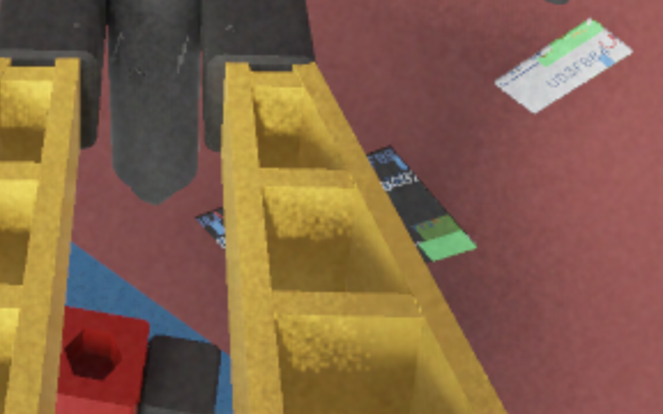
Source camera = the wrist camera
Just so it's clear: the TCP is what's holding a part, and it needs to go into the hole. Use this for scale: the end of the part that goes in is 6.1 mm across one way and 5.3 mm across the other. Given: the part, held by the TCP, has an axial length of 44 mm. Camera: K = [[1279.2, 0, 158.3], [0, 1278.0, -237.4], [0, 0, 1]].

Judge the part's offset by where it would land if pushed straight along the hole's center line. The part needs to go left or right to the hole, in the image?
Left

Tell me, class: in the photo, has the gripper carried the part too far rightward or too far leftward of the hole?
It has carried it too far rightward.

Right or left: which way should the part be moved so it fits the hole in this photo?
left

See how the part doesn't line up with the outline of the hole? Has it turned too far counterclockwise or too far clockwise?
clockwise

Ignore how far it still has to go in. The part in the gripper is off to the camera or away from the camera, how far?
Away from the camera, 1.1 mm.

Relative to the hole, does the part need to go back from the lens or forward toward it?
Forward toward the lens, 1.1 mm.

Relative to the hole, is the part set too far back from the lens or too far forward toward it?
Too far back from the lens, 1.1 mm.

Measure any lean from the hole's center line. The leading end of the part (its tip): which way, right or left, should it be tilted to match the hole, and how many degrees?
Left, 3.8°

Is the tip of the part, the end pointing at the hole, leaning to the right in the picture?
Yes

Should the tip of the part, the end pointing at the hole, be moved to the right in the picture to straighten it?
No
